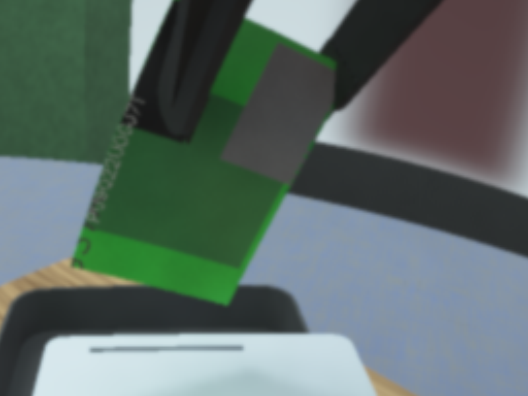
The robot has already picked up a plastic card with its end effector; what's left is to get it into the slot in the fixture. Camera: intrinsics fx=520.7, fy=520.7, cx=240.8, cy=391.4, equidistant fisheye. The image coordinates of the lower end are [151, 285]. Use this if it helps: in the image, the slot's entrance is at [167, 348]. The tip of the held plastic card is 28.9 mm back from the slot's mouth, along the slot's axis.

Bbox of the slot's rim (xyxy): [89, 345, 244, 352]
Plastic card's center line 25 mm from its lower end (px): [180, 217]
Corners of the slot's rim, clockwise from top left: [90, 347], [243, 345], [244, 350], [89, 352]
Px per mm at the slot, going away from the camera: 1.7
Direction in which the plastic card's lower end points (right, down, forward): [-0.42, 0.71, 0.57]
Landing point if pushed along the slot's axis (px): [153, 357]
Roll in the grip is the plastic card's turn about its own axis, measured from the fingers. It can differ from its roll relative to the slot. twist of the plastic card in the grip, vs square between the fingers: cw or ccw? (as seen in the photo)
cw
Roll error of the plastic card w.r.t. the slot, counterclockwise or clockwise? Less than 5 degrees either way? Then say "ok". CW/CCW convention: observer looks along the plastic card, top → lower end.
Counterclockwise
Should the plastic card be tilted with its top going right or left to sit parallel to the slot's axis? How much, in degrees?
Left, 20 degrees
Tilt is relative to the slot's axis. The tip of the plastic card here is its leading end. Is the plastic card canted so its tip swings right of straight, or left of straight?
Left
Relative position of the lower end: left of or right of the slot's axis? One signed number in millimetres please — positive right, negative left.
-5.0
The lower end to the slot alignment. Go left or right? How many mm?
Right, 5.0 mm
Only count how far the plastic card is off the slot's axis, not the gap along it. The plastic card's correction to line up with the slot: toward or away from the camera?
Away
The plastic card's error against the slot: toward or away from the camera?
Toward
